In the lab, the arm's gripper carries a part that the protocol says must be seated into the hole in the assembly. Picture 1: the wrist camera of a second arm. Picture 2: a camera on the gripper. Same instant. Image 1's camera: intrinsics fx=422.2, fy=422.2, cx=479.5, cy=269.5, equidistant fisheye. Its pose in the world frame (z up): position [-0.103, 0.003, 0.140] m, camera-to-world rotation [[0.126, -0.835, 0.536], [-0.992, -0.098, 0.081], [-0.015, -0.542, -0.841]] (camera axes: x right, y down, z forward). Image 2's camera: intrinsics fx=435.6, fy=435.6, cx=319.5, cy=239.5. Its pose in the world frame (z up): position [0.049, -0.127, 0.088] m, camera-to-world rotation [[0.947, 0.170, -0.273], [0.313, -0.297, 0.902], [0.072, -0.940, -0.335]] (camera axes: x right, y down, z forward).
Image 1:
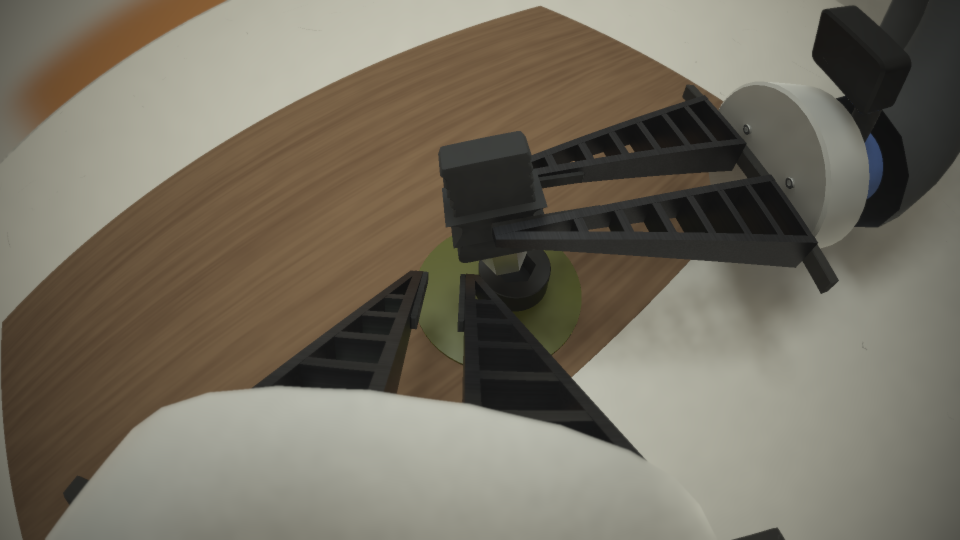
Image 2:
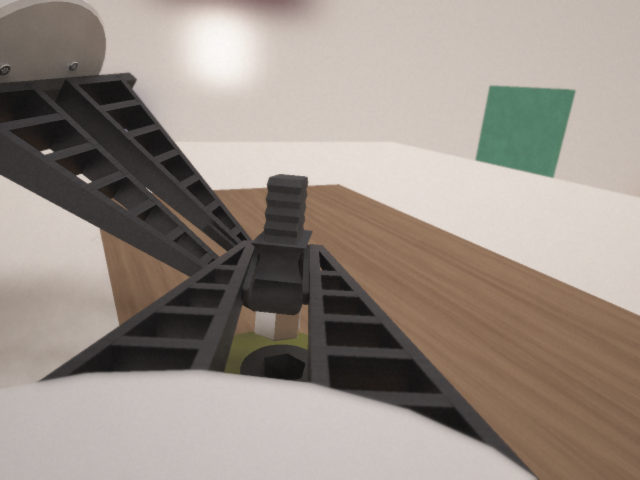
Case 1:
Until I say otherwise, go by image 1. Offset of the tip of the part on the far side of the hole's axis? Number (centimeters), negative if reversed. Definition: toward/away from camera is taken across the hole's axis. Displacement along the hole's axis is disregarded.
-0.4
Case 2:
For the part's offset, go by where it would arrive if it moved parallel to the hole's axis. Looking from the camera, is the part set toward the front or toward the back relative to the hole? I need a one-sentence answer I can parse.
It is set toward the front.
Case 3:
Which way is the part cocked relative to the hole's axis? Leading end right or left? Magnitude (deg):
8° right
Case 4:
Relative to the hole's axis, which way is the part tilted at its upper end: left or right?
left
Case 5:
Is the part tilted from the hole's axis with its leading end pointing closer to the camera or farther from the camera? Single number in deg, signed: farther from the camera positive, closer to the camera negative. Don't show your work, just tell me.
+1
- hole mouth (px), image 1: [514, 265]
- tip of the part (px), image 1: [504, 257]
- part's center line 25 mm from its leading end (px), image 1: [497, 219]
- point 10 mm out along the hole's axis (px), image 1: [516, 252]
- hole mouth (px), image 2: [282, 367]
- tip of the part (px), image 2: [277, 331]
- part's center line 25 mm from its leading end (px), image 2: [282, 268]
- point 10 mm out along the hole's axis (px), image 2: [283, 344]
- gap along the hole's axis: 1.2 cm
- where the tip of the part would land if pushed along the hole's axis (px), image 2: [276, 358]
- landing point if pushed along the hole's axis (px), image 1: [504, 273]
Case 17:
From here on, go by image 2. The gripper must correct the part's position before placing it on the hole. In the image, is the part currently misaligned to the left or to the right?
To the left
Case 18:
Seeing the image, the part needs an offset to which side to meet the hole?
The right
